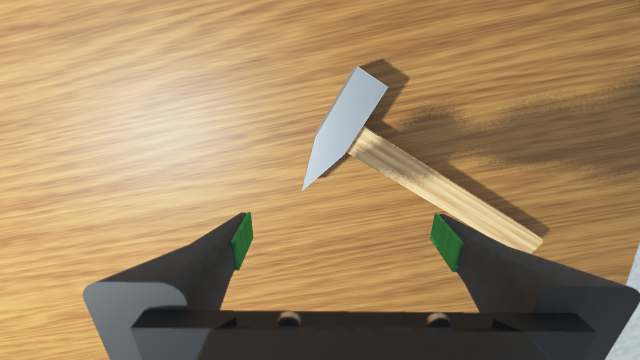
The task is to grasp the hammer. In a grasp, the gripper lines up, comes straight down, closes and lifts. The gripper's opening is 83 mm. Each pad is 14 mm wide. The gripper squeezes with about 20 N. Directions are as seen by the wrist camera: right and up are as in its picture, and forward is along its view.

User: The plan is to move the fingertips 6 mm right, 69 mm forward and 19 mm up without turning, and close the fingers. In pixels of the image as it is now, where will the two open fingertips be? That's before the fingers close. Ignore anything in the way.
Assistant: [285, 182] and [398, 183]

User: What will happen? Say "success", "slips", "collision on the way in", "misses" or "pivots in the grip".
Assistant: collision on the way in

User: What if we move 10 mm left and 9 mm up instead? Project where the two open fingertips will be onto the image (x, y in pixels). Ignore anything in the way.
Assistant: [231, 205] and [410, 206]

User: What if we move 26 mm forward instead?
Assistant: [264, 216] and [411, 217]
